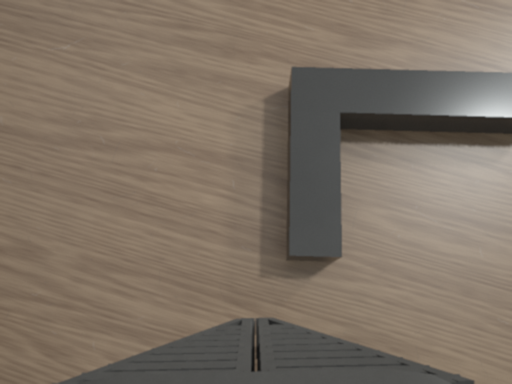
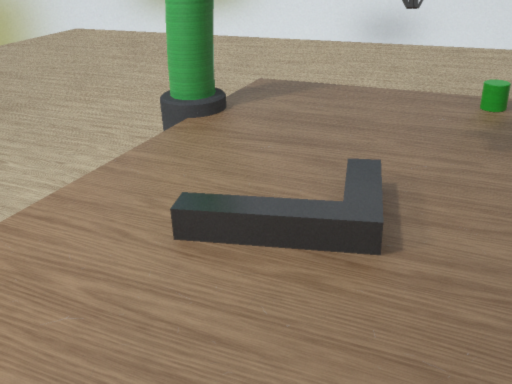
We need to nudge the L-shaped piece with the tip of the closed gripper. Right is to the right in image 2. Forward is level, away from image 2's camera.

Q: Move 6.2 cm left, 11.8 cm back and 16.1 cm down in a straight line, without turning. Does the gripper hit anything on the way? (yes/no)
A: yes
